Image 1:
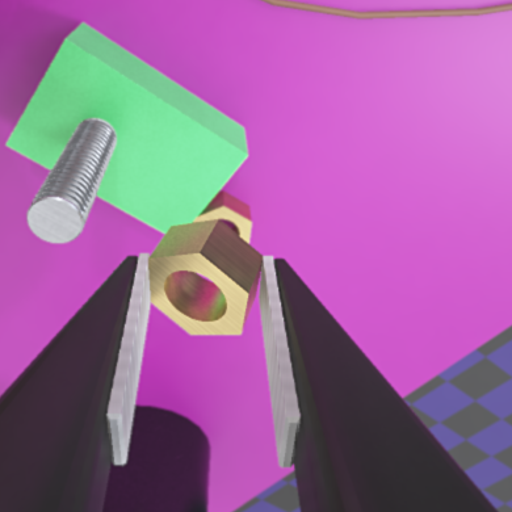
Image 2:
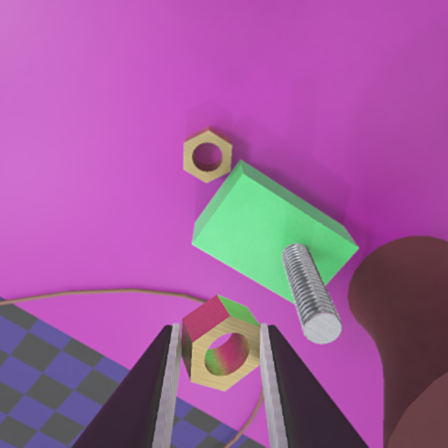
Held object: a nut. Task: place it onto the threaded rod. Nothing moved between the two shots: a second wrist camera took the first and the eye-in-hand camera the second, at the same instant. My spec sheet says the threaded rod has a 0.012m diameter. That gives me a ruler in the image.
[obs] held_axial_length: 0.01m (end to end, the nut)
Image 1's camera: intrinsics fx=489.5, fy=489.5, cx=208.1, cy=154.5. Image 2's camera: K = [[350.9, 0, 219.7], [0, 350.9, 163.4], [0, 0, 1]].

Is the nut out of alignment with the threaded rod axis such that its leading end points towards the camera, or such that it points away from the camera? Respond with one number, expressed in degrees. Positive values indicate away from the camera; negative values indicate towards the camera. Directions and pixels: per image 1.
-9
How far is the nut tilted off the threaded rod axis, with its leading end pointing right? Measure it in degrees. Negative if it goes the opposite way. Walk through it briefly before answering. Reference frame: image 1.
Leading end at [214, 260]
10 mm back along its center line: [195, 296]
If it were straight, that would be at [214, 295]
The difference has a component of 17.5 px left
At about 5.4 px/mm, that's 17.5 / 5.4 = 3.2 mm
Its back end leans asin(3.2 / 10) = 19° that way, so its leading end points right
=> 19
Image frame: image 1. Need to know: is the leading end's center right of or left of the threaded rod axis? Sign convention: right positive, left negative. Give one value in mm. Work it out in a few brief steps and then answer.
Leading end at [214, 260], threaded rod at [54, 221]
Gap along the axis ≈ 5.2 mm
Pushed straight on, it lands at [214, 244]
Its miss has a component of 160.4 px right
Scale that way ≈ 4.86 px/mm
Offset = 160.4 / 4.86 = 33.0 mm
=> 33.0
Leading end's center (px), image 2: [214, 329]
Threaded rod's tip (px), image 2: [323, 329]
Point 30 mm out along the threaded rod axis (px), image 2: [361, 431]
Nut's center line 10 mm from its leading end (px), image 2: [227, 353]
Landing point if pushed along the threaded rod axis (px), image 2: [214, 316]
